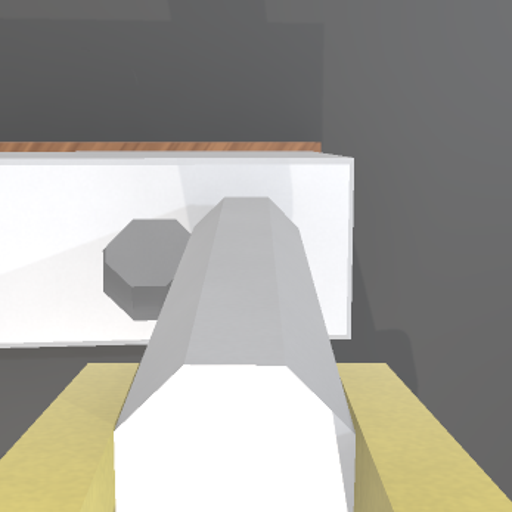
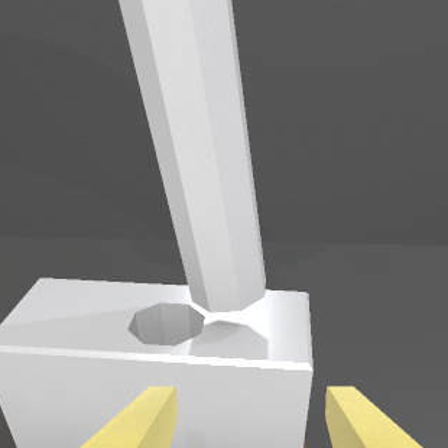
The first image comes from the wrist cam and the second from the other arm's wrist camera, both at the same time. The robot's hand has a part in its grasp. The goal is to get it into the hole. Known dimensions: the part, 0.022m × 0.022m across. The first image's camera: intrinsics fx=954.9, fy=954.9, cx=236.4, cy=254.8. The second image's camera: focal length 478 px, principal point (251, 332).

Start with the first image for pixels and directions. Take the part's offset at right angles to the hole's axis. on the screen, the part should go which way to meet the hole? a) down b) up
a
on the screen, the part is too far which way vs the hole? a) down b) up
b
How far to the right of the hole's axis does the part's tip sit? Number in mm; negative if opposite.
19
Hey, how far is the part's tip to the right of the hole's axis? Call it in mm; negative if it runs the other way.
19
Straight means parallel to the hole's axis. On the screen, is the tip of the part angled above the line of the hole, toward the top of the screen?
Yes
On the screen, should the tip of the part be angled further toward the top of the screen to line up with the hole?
No
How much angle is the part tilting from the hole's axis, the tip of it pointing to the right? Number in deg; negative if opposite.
8.2
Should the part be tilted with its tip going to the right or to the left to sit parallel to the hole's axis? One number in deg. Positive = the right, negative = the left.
-8.2
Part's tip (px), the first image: (246, 248)
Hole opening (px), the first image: (154, 270)
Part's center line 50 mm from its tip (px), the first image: (243, 305)
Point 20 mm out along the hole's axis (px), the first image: (158, 285)
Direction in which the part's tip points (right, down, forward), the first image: [0.02, -0.19, 0.98]
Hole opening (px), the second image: (167, 323)
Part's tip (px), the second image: (229, 290)
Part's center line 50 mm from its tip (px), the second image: (198, 119)
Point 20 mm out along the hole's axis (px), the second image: (161, 265)
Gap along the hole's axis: 9 mm
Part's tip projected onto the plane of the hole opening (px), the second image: (229, 316)
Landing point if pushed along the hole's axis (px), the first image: (240, 243)
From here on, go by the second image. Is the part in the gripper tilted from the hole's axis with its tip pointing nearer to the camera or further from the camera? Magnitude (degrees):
Further, 1.5 deg
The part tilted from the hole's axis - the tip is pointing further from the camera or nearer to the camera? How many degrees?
Further, 1.5 deg
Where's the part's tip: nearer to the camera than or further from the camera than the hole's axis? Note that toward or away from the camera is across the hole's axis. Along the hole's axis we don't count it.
Further
